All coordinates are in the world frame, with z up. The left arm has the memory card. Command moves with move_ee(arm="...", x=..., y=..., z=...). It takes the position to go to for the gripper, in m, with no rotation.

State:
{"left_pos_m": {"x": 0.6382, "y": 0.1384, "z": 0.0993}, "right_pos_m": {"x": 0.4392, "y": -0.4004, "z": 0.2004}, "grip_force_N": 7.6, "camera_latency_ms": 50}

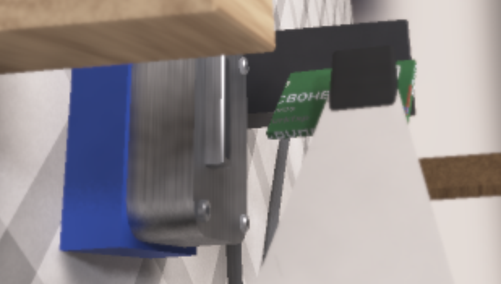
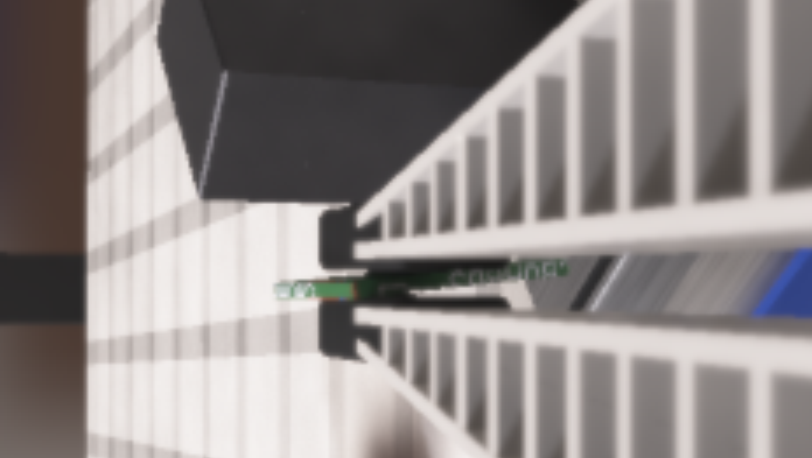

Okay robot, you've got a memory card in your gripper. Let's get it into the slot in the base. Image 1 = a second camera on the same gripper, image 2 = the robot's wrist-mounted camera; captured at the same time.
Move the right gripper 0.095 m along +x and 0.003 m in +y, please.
move_ee(arm="right", x=0.5342, y=-0.3974, z=0.2004)
